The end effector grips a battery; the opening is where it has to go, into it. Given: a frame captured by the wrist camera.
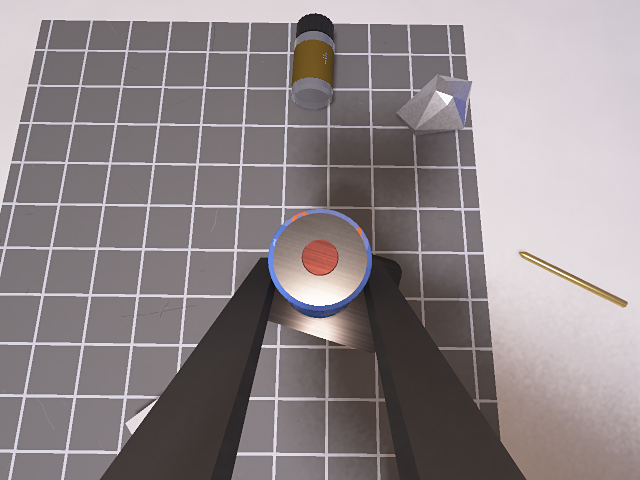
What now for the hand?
It's lined up and straight, so slide it straight in.
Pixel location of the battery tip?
(319, 282)
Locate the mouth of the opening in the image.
(319, 285)
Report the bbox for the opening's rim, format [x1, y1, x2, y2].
[285, 252, 353, 320]
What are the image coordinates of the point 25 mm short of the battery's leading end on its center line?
(319, 274)
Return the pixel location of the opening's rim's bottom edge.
(319, 320)
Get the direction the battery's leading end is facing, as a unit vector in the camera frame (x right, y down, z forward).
[0.00, 0.23, 0.97]
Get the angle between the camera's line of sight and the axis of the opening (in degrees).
7
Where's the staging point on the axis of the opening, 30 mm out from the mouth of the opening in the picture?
(319, 276)
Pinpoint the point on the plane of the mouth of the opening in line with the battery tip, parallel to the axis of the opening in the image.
(319, 285)
